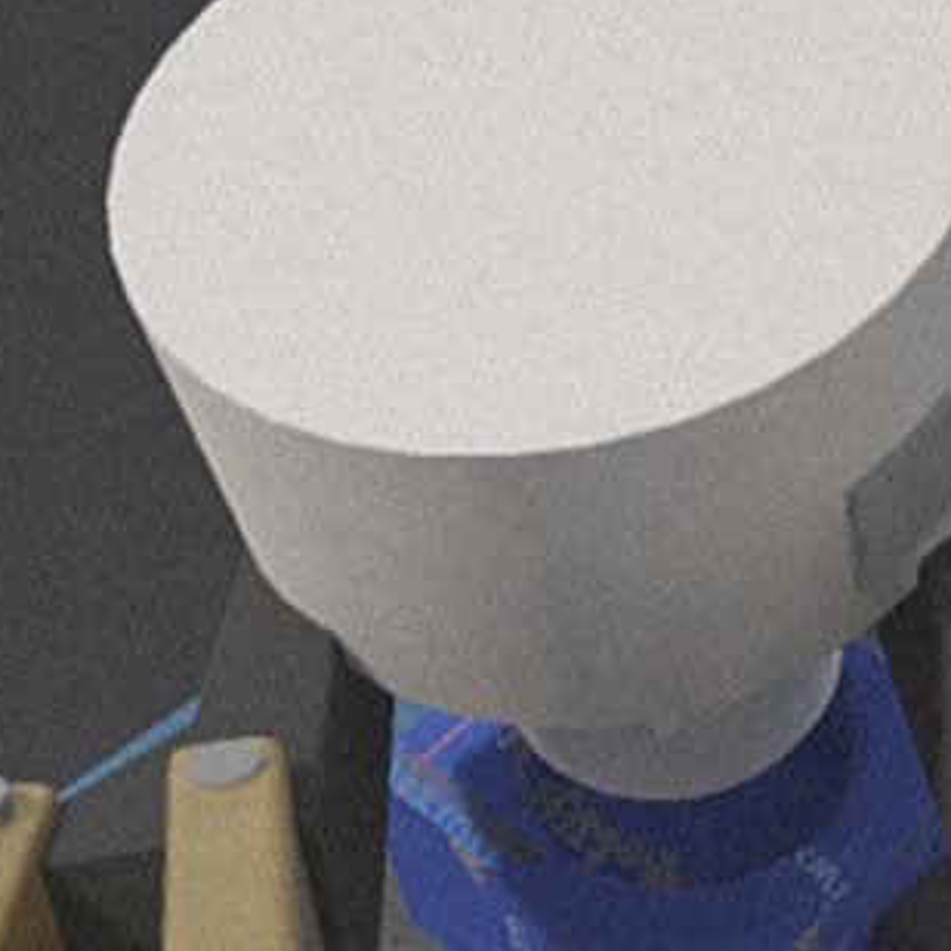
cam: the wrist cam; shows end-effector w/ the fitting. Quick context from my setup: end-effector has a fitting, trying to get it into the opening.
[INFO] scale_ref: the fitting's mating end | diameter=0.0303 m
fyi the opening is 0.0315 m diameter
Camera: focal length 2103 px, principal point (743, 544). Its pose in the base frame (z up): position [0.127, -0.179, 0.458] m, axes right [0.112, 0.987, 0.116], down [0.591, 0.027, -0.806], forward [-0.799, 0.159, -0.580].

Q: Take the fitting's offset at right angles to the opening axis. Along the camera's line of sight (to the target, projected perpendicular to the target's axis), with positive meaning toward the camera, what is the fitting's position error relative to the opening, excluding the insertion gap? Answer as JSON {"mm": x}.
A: {"mm": -2.3}

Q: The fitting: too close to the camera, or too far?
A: Too far

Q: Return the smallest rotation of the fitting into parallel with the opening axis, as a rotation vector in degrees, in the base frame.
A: [-4, -3, 0]

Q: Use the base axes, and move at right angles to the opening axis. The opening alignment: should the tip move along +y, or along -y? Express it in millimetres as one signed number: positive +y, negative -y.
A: 0.3

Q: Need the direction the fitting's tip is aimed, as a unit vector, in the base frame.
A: [-0.26, 0.25, -0.93]

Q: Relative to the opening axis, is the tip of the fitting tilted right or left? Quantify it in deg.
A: right, 4°

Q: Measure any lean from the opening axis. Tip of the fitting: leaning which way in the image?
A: Right

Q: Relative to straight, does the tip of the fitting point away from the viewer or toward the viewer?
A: away

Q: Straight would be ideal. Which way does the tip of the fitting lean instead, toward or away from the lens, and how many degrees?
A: Away from the lens, 3°

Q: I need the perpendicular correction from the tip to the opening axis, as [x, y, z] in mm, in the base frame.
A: [2.2, 0.3, -0.4]

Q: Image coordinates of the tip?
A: (674, 660)

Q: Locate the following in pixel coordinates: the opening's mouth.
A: (685, 735)

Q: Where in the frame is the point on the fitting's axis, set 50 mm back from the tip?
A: (578, 259)

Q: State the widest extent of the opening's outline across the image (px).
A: 344 px

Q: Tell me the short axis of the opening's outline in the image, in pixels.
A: 276 px

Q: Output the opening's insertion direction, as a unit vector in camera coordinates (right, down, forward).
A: [0.05, 0.66, 0.75]

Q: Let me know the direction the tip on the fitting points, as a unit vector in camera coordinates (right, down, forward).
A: [0.11, 0.61, 0.79]

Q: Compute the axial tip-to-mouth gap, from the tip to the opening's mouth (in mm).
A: 8.2 mm

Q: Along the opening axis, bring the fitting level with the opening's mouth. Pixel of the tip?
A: (680, 716)

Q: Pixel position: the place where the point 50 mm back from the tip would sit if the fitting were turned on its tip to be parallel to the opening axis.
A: (624, 226)

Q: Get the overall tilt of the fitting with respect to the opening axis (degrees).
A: 5°
